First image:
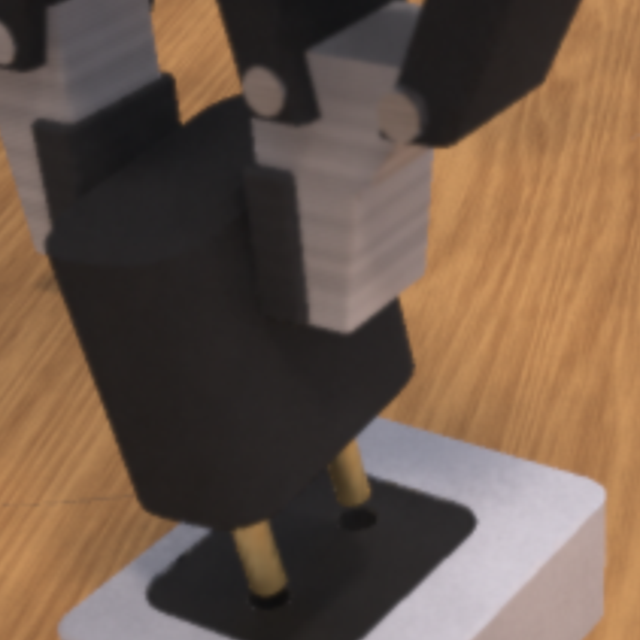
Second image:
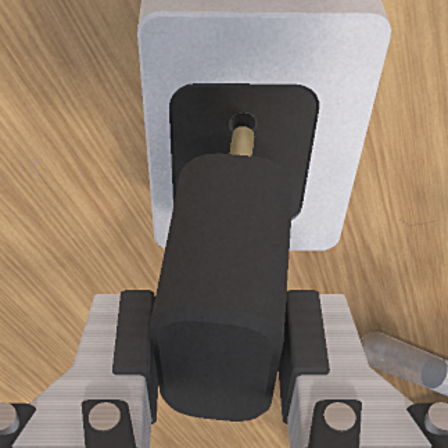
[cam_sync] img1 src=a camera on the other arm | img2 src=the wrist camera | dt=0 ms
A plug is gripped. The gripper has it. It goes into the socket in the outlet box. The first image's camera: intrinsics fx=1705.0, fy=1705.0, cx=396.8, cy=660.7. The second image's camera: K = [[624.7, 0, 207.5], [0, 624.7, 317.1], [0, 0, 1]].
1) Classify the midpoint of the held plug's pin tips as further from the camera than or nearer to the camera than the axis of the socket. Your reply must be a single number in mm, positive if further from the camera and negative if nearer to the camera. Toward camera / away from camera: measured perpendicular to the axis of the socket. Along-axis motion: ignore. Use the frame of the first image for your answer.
0
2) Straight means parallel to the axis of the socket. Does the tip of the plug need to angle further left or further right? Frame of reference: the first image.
Further left
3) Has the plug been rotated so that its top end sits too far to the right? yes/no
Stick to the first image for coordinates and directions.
no
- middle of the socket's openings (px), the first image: (314, 555)
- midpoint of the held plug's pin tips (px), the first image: (313, 542)
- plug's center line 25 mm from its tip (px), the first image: (262, 370)
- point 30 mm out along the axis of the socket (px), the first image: (290, 342)
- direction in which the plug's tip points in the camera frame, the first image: [0.21, 0.76, 0.62]
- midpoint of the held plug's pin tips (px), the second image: (241, 168)
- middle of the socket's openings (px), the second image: (240, 161)
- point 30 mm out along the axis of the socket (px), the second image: (245, 264)
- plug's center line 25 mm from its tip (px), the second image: (229, 259)
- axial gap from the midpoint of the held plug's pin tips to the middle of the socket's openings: 2 mm
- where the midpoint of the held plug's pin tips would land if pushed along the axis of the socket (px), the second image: (241, 161)
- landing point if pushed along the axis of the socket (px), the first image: (314, 555)
